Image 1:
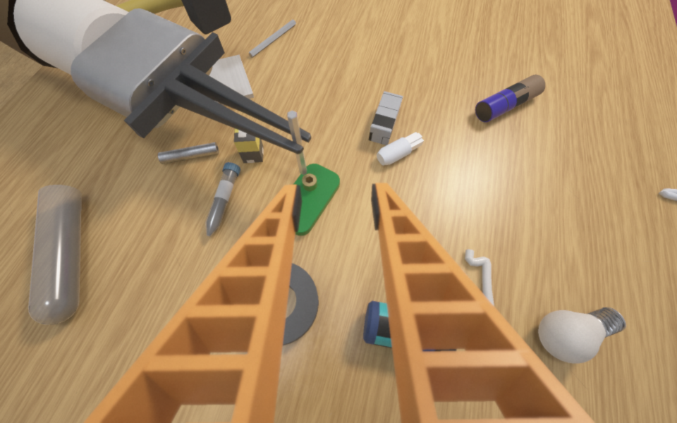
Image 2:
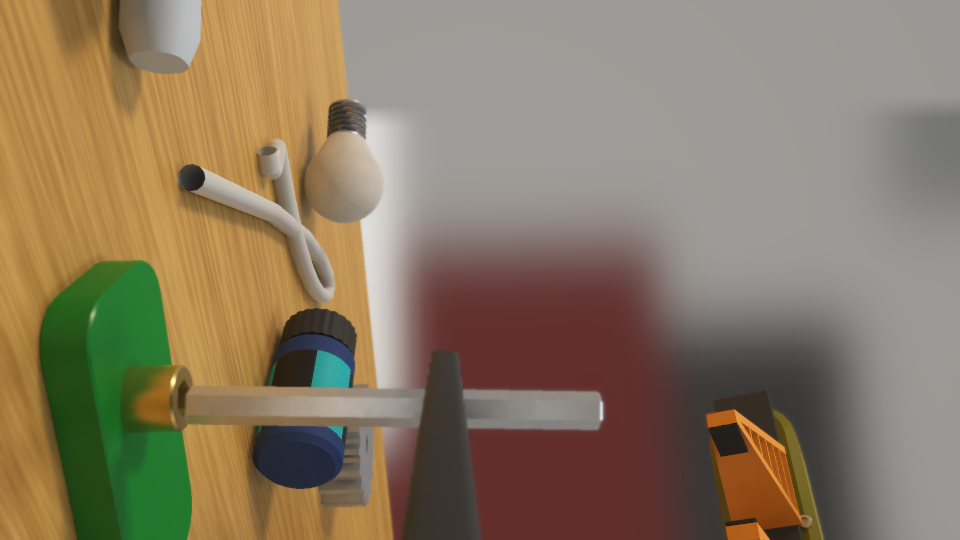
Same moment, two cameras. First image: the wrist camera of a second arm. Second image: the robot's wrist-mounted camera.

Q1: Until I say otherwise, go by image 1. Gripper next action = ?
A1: Tilt the held hex bit's back end 3 degrees away from the camera, pivoting on its tip. Shift the held hex bit 3.8 mm right and 6.2 mm towards the camera. Then slide it straight in.
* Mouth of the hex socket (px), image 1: (309,179)
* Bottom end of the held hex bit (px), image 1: (303,171)
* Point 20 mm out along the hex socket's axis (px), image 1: (307,166)
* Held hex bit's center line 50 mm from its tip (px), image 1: (296,134)
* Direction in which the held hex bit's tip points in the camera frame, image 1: [-0.01, 0.37, 0.93]
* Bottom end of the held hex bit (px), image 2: (188,404)
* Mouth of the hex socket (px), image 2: (183,398)
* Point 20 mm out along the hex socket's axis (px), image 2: (295,395)
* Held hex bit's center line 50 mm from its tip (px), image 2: (481,409)
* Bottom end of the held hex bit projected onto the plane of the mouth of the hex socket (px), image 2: (169,405)
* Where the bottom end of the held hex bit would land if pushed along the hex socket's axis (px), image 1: (303,173)
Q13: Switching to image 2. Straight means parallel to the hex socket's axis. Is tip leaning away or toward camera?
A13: toward
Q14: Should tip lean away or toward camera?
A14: away
